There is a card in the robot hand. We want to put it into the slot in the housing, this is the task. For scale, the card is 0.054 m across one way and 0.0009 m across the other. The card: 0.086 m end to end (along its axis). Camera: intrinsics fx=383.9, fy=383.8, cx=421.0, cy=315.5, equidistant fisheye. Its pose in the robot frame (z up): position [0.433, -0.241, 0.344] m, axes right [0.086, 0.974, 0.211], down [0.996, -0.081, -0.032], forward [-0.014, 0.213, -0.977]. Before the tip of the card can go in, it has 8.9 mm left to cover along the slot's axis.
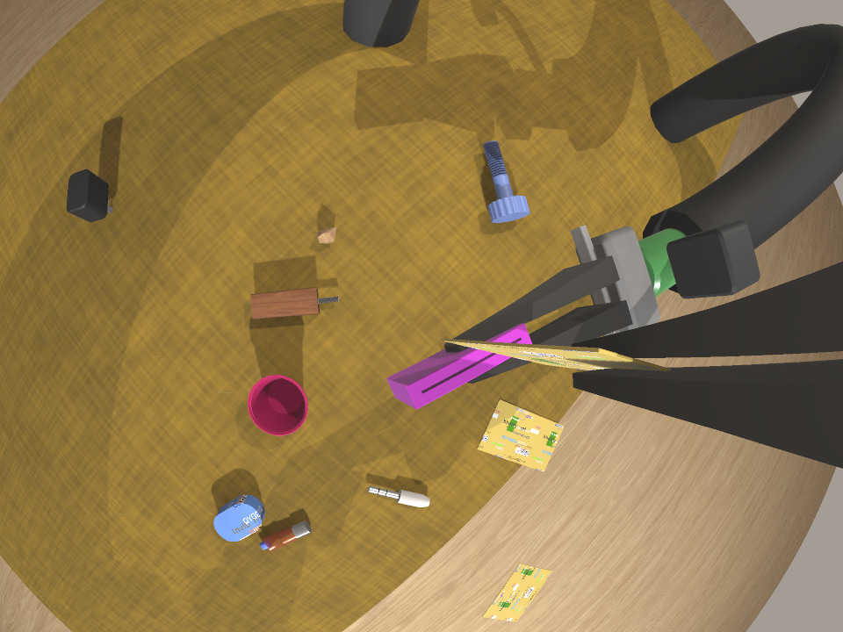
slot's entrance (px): [474, 364]
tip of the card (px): [498, 352]
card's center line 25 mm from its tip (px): [531, 356]
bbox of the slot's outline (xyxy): [423, 338, 520, 392]
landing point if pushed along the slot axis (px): [488, 352]
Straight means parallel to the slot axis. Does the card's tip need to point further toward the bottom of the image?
Yes
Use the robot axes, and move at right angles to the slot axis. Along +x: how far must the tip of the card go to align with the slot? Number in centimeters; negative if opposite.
0.4
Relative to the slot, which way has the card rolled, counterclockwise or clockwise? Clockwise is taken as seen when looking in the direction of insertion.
clockwise
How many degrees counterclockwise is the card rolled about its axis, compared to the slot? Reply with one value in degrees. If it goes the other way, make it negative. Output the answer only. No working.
-37
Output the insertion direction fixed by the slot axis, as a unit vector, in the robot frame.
[0.03, -0.11, -0.99]
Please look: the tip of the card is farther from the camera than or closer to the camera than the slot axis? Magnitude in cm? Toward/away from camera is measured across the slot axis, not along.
0.6 cm farther
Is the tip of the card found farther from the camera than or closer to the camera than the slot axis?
farther
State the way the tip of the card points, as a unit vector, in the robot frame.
[-0.01, -0.12, -0.99]
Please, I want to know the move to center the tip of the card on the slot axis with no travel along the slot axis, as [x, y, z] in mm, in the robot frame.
[4.5, -7.3, 0.9]
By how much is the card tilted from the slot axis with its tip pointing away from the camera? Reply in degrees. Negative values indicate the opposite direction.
-1
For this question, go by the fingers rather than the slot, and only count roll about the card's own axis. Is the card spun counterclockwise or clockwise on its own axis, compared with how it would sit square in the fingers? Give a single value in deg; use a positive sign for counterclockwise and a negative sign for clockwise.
-15
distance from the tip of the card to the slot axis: 0.9 cm
